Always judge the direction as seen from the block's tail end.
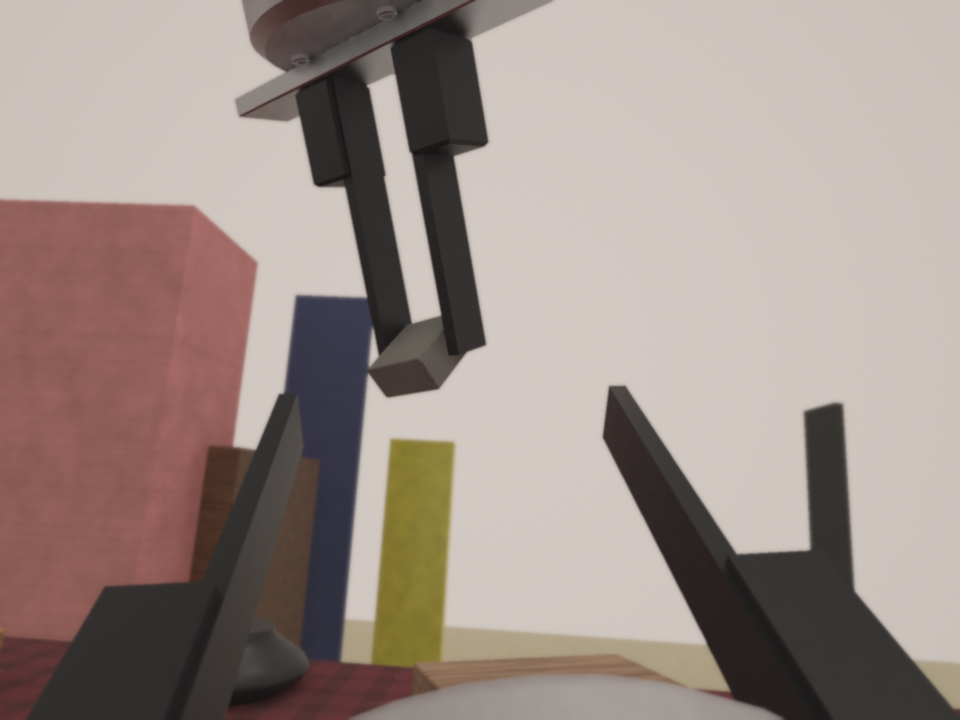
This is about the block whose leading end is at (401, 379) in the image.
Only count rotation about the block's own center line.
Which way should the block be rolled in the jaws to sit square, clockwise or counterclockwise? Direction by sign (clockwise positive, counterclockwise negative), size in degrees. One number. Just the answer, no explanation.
-7.1
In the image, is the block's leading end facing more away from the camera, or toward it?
toward
